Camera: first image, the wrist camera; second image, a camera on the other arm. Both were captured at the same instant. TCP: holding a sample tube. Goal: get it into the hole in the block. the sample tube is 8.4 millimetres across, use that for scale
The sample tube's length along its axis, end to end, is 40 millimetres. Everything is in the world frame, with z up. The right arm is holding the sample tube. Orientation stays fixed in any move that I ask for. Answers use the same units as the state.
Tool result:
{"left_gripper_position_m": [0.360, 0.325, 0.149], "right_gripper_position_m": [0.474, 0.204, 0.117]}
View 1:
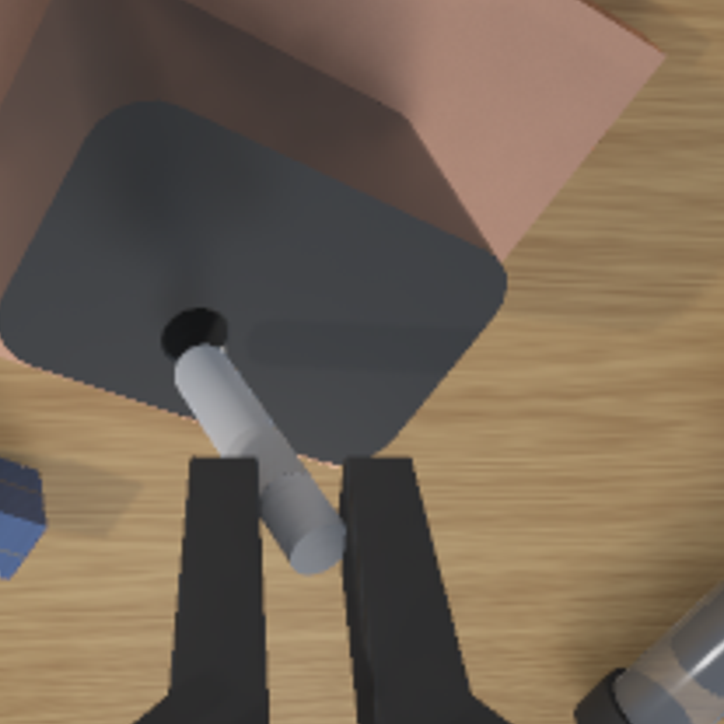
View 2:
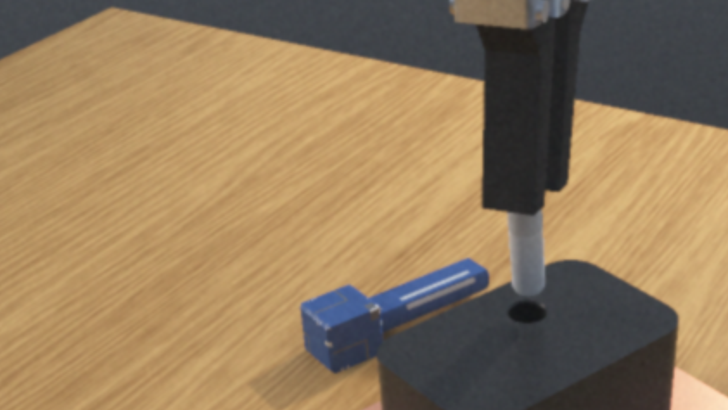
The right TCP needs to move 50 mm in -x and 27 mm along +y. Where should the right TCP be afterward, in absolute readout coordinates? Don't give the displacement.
[0.424, 0.231, 0.117]
